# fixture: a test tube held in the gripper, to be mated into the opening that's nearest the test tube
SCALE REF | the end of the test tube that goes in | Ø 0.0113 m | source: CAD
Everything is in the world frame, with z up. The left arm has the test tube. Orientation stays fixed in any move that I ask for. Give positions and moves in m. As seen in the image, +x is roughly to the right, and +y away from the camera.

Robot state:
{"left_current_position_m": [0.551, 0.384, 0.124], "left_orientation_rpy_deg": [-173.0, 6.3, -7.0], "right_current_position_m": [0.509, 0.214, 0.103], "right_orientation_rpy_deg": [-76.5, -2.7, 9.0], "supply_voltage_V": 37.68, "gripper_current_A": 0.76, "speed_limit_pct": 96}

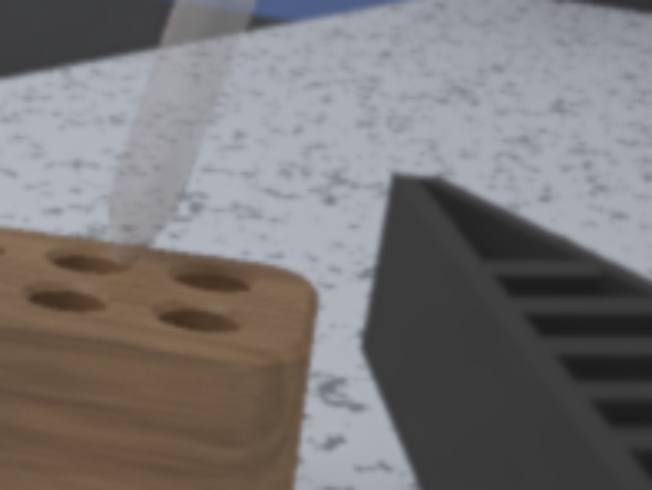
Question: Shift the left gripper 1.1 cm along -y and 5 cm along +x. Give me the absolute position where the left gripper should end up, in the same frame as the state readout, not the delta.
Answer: [0.601, 0.373, 0.124]
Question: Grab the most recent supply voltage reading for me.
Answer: 37.68 V
